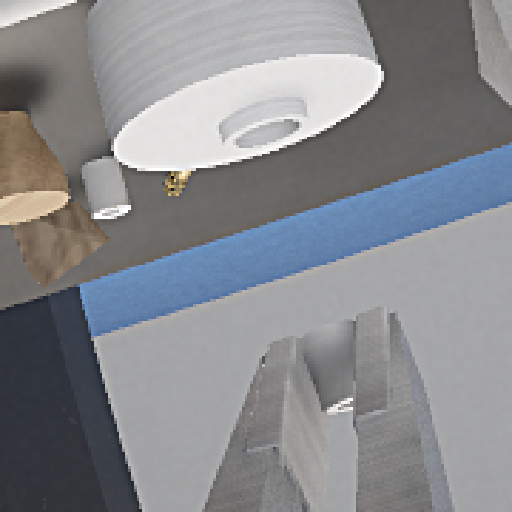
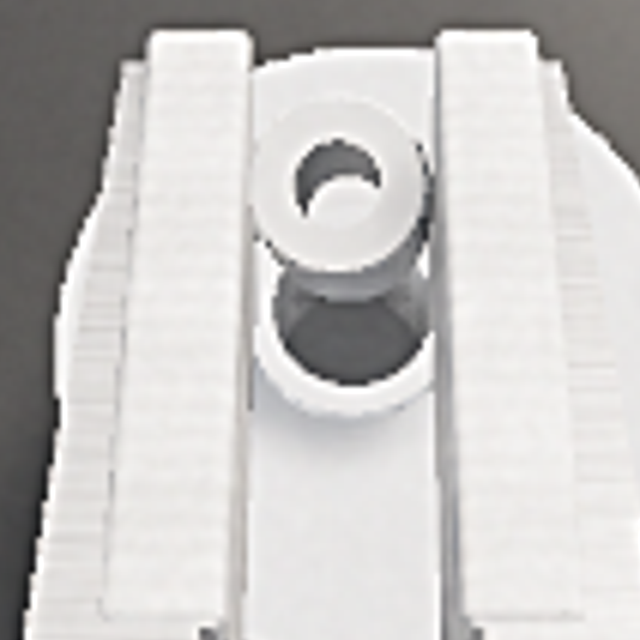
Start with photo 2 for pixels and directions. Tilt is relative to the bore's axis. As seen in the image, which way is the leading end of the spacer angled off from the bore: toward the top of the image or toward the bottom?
top
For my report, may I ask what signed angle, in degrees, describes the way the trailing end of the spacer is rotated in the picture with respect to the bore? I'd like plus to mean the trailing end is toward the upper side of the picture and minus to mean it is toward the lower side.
-9°
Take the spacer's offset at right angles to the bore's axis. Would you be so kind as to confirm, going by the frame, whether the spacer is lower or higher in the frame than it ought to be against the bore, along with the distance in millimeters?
Lower, 4.5 mm
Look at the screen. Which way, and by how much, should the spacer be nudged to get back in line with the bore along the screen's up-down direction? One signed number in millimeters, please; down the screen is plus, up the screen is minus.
-4.5 mm
